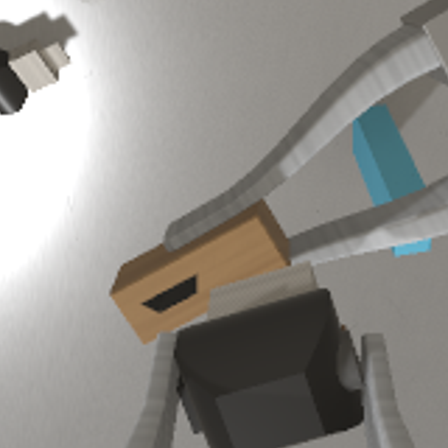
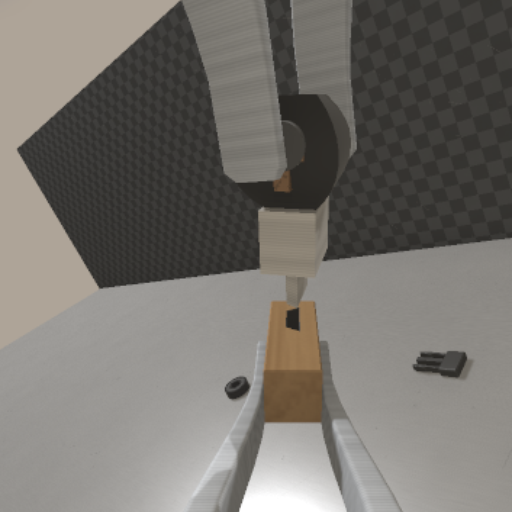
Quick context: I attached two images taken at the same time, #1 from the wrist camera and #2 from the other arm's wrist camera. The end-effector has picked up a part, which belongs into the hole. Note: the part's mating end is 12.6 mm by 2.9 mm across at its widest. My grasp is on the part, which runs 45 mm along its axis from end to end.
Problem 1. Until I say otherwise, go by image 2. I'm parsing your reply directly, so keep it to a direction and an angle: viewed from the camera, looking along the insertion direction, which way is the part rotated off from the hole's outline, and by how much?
clockwise 12°
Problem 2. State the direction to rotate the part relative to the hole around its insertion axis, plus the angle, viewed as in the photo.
counterclockwise, 12°
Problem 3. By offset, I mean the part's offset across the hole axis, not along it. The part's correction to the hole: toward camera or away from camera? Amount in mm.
Away from camera, 25 mm.
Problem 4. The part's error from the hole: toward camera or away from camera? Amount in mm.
Toward camera, 25 mm.
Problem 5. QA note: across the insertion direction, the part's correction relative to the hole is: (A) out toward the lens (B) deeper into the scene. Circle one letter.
B
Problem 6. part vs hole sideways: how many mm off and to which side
1 mm, right
